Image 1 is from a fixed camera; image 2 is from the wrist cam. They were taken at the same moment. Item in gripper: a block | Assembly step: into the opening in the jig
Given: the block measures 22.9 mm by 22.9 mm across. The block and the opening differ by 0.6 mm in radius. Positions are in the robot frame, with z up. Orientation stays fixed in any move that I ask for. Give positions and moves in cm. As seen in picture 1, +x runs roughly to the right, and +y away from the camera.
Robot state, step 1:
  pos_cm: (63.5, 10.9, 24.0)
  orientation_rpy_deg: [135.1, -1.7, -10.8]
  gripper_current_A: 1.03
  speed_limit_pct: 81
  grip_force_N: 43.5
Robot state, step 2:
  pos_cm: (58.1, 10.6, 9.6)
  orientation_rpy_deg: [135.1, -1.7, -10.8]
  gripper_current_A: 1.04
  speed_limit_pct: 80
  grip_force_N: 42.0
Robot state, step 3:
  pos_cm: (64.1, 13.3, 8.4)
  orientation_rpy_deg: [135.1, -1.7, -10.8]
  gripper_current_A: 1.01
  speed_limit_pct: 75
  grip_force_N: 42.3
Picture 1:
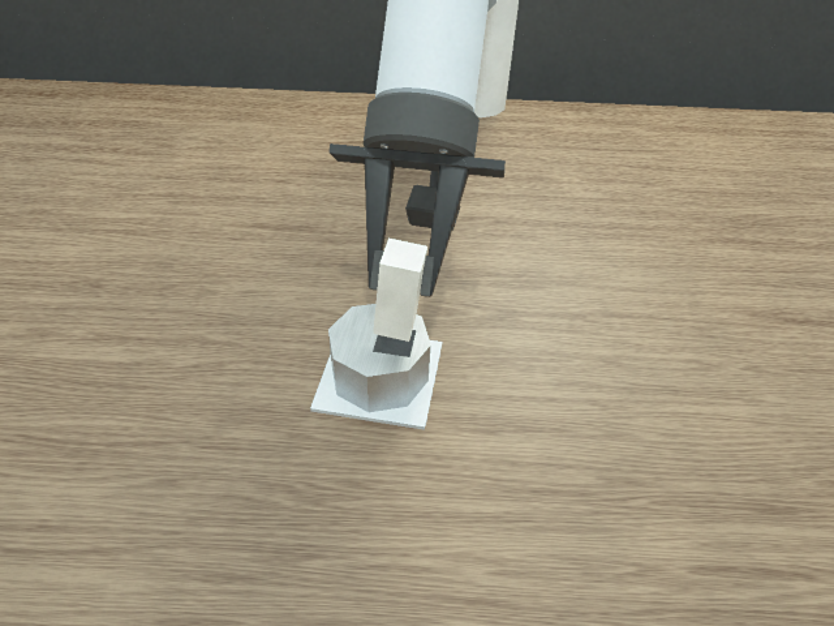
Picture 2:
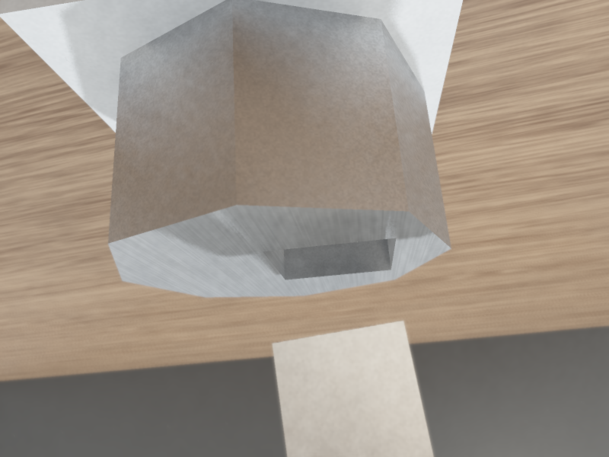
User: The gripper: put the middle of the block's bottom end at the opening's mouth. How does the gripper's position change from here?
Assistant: (0.0, 0.0, -1.5)
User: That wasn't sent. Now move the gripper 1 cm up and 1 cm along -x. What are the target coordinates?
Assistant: (63.1, 13.3, 9.4)
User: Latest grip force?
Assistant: 42.3 N
